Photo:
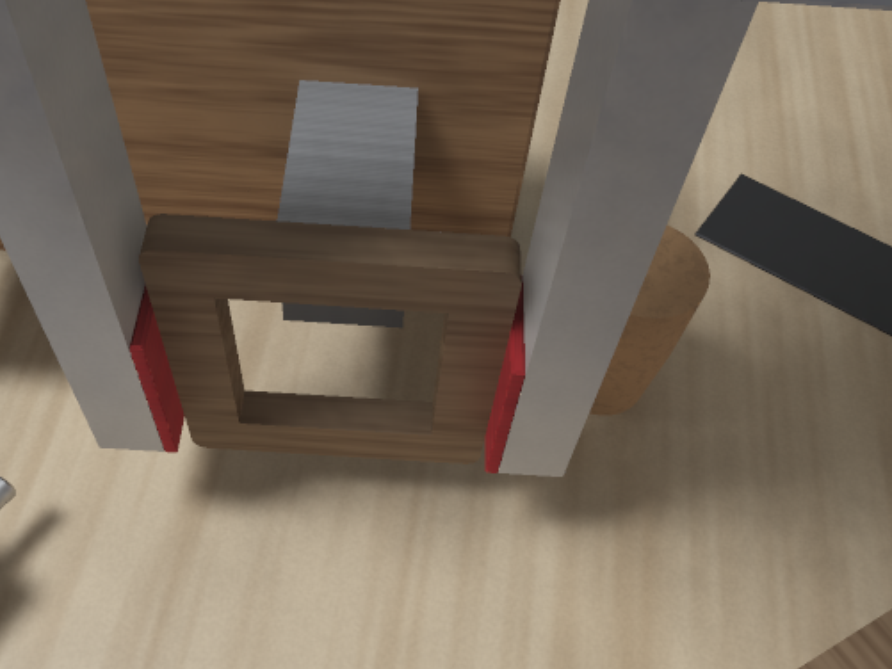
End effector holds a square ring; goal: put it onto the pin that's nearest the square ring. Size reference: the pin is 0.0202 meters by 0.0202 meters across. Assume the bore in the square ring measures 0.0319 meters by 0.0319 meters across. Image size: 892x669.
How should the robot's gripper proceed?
It's lined up and straight, so push it straight on.
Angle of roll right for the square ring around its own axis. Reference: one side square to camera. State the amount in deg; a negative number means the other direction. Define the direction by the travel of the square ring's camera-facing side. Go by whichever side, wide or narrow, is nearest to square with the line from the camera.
-4
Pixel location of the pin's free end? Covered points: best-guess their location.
(342, 284)
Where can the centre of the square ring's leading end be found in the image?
(337, 338)
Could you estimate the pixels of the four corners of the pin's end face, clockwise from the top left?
(274, 235), (409, 244), (402, 328), (283, 320)
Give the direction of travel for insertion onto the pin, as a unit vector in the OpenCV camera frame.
[0.05, -0.86, 0.52]
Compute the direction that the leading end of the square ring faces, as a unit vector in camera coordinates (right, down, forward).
[0.05, -0.86, 0.52]
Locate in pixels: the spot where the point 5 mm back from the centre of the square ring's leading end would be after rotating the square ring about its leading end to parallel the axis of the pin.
(334, 365)
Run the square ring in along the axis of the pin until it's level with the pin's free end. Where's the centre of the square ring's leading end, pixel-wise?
(342, 288)
